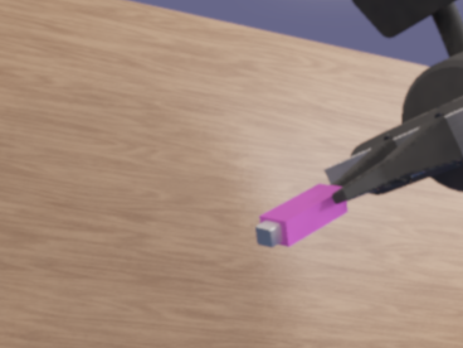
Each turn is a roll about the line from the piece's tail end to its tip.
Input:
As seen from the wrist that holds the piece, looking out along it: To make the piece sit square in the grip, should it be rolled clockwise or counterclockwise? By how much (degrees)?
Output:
26° clockwise
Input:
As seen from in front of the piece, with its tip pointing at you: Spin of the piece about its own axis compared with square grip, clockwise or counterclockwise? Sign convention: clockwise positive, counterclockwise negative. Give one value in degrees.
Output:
26
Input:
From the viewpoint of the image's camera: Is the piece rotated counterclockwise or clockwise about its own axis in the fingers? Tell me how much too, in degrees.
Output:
26° clockwise
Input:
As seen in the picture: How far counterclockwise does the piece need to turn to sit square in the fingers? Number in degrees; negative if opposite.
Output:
26
